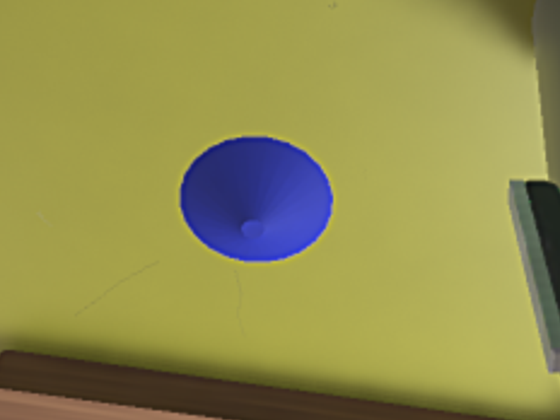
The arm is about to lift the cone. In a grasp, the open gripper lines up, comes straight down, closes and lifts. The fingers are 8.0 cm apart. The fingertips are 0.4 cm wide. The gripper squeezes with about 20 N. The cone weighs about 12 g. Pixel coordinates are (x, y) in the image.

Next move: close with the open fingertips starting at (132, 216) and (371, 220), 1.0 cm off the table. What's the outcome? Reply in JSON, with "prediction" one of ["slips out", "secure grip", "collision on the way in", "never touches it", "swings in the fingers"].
{"prediction": "slips out"}
